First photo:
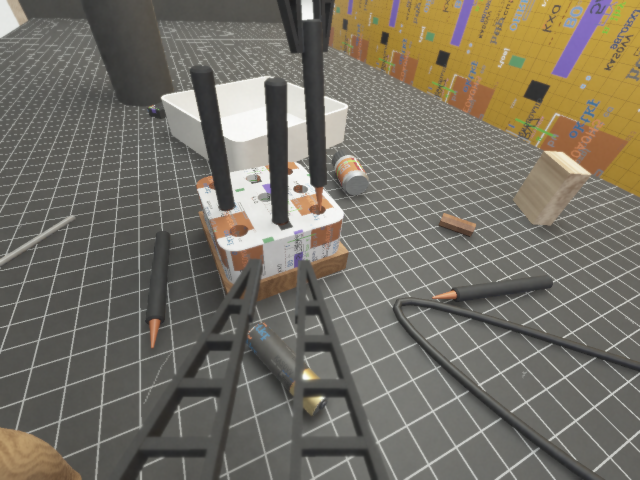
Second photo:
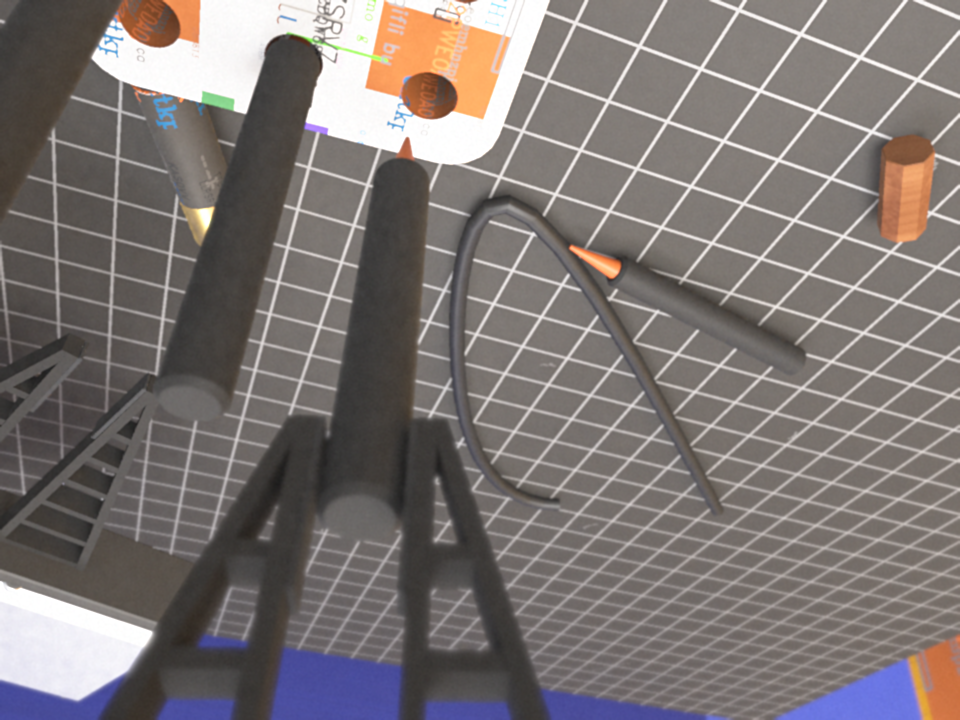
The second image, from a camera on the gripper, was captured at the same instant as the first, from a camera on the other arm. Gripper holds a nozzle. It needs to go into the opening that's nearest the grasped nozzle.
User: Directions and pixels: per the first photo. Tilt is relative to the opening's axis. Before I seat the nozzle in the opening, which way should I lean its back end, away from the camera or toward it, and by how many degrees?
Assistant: Toward the camera, by 11 degrees.

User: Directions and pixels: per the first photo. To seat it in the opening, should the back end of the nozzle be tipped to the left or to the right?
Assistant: right

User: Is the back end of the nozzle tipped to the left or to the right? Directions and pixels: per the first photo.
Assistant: left

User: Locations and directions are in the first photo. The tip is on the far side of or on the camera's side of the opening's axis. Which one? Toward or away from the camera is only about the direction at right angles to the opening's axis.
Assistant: Camera's side

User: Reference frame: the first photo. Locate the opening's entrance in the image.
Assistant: (317,209)

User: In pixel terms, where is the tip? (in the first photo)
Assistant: (320,210)

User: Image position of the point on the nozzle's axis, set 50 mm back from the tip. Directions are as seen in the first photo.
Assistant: (315,119)

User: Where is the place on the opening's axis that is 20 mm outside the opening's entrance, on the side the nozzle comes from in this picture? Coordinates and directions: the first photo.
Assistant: (319,181)

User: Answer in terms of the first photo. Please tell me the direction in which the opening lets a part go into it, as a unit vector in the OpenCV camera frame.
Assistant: [-0.07, 0.73, 0.68]

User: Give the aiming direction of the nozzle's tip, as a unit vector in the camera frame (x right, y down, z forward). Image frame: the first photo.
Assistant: [0.04, 0.84, 0.53]

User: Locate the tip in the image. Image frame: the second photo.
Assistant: (407,138)

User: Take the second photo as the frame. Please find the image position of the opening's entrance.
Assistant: (429,96)

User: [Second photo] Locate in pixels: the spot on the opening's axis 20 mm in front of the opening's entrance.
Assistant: (419,169)

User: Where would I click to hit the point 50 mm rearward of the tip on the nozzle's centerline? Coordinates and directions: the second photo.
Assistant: (387,299)

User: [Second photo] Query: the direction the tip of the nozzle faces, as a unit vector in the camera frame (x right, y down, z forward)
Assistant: [-0.02, -0.64, 0.77]

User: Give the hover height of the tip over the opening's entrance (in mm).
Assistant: 5 mm

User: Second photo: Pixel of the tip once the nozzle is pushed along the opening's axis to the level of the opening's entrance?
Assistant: (410,122)

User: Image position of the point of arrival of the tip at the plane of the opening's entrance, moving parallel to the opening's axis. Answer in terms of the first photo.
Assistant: (319,216)

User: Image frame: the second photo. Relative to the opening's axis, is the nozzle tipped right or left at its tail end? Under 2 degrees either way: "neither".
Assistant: neither

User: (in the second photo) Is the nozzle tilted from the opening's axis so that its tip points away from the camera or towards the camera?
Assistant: Away

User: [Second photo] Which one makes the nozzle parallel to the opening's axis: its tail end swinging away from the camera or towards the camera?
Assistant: Away
